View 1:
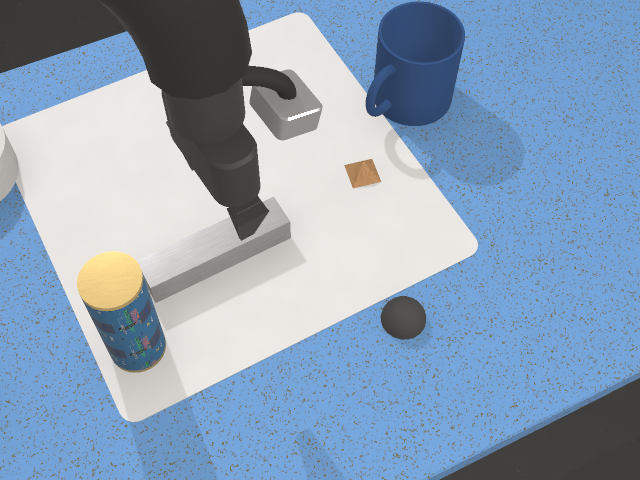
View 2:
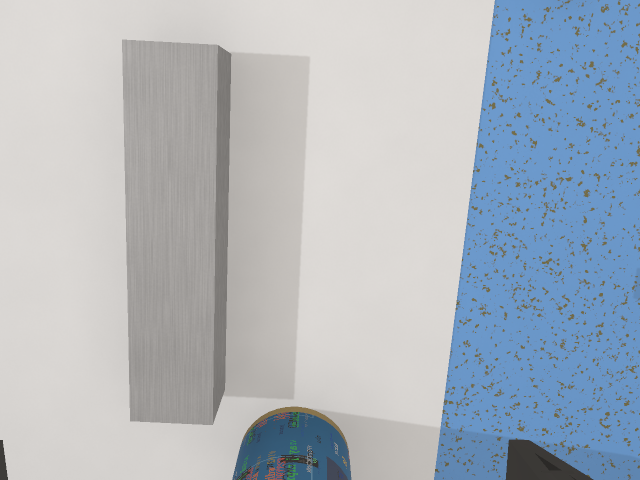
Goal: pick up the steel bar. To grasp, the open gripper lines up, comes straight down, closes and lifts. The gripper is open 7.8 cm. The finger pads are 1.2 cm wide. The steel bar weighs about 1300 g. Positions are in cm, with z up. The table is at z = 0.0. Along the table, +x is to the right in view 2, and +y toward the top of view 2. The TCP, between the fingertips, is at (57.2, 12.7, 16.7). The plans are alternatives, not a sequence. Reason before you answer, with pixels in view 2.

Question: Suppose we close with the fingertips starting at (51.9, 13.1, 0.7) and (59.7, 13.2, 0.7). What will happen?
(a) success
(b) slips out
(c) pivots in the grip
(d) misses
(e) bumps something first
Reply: Open fingertips: (174, 233) and (355, 233)
Their height above the table: 0.7 cm
Way in: a finger hits the steel bar at (151, 261).
Answer: e

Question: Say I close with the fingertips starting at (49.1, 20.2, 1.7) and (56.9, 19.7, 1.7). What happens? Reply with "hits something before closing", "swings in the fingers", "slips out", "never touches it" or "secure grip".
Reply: Open fingertips: (84, 60) and (286, 75)
Their height above the table: 1.7 cm
Way in: clear.
The fingers overlap it by 1.5 cm from their tips.
Width at the pads: 3.4 cm
Once gripped, the pads press on it head-on.
Weight: about 1300 g
Center of mass: (180, 238), 6.8 cm horizontally from the middle of where it's gripped
That's more twist than the pads can resist.
Answer: swings in the fingers

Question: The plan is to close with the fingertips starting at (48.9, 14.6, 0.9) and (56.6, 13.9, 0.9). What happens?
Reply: Open fingertips: (98, 200) and (283, 217)
Their height above the table: 0.9 cm
Way in: clear.
The fingers overlap it by 2.2 cm from their tips.
Width at the pads: 3.4 cm
Once gripped, the pads press on it head-on.
Weight: about 1300 g
Center of mass: (180, 238), 1.2 cm horizontally from the middle of where it's gripped
The pads can hold that.
Answer: It's held firmly, and lifts cleanly.
